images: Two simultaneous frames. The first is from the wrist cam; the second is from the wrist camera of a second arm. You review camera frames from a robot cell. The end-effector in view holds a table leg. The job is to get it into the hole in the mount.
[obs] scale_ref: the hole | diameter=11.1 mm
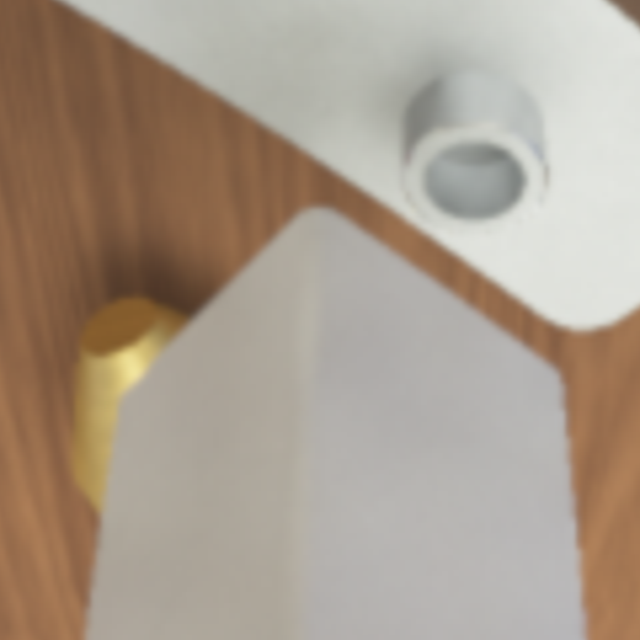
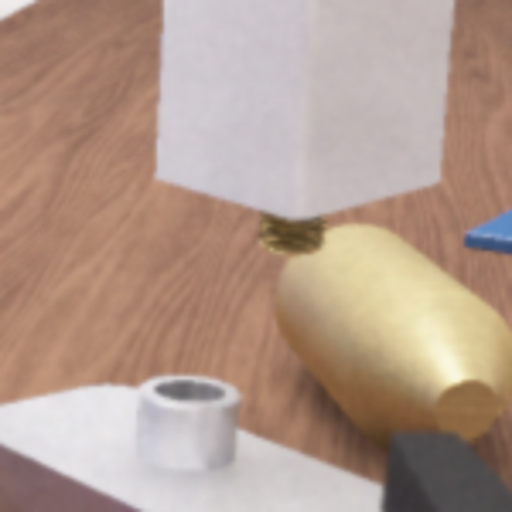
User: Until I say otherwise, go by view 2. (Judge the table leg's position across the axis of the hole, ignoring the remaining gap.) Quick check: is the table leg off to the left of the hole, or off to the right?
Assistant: It's off to the right.

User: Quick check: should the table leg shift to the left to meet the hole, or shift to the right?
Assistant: It should shift to the left.

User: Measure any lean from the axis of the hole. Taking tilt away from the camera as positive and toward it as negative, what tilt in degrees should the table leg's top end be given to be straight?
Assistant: +5°

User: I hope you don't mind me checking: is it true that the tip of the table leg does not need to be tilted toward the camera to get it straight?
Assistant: No

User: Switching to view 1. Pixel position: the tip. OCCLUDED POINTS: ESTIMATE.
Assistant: (339, 321)

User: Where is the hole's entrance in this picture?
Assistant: (475, 181)

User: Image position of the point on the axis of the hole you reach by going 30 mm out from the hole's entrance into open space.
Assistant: (480, 372)

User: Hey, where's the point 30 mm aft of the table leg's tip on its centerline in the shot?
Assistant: (333, 545)

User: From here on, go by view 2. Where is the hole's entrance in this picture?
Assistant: (189, 391)

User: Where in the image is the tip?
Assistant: (291, 245)

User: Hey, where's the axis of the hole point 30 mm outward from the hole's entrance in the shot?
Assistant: (203, 202)

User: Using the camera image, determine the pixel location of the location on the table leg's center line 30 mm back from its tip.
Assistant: (303, 44)

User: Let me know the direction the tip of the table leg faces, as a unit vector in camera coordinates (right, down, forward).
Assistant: [0.05, 0.91, 0.40]

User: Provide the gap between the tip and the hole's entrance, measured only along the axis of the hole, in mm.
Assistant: 24.6 mm

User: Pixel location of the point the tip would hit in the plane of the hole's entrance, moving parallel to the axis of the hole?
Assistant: (276, 401)

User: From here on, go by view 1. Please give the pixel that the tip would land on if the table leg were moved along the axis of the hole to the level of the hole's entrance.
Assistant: (349, 169)

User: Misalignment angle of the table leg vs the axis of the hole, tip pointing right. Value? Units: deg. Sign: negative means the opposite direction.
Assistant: -1

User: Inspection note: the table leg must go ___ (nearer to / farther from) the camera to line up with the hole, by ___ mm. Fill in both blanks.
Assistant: Farther from, 1.3 mm

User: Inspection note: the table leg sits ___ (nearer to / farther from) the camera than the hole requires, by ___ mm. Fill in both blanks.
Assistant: Nearer to, 1.3 mm
